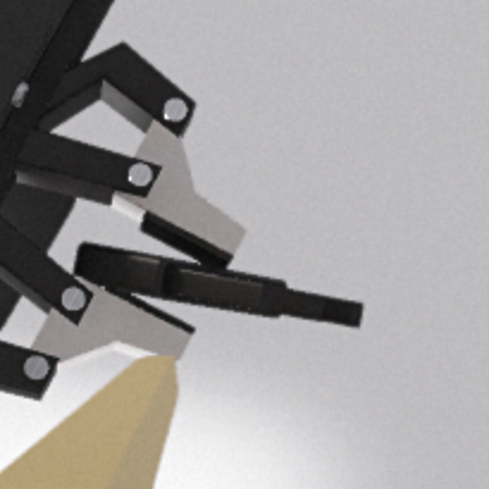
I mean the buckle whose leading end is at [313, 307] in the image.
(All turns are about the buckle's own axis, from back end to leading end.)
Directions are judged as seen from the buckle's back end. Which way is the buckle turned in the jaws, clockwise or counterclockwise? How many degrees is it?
19° clockwise
